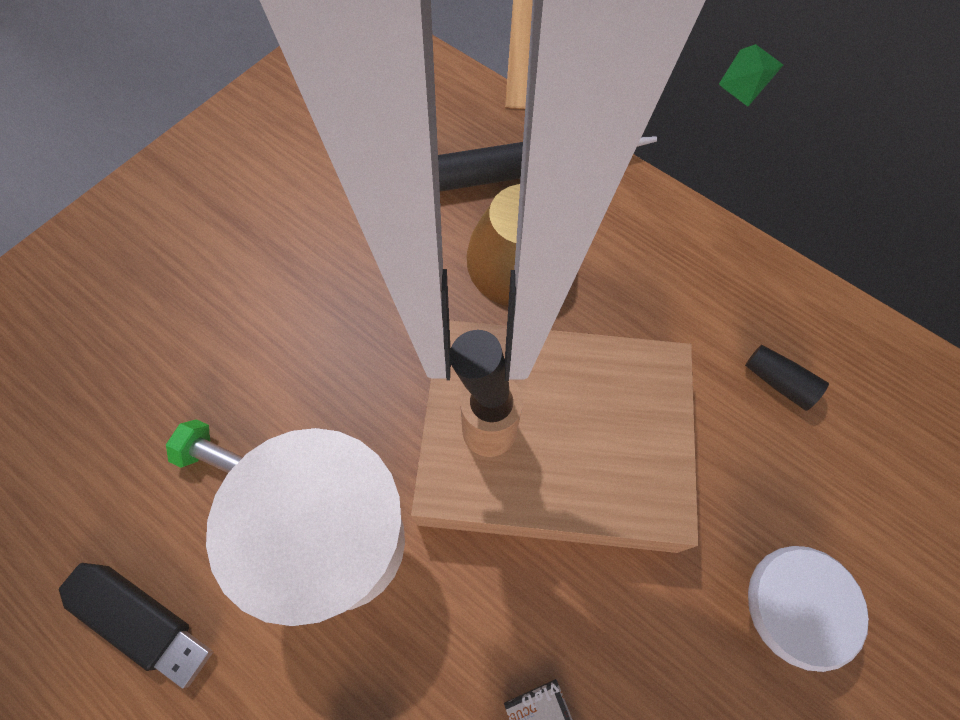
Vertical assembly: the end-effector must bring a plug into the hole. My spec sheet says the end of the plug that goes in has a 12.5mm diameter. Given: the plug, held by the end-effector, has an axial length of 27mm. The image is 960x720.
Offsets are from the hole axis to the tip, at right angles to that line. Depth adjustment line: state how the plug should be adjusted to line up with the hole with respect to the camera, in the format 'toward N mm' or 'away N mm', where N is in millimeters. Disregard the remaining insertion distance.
toward 1.4 mm
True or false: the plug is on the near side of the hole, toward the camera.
False
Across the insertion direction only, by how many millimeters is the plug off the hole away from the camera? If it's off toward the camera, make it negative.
+1.4 mm
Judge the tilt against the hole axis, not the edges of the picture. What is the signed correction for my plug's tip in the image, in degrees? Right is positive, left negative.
-10.3°
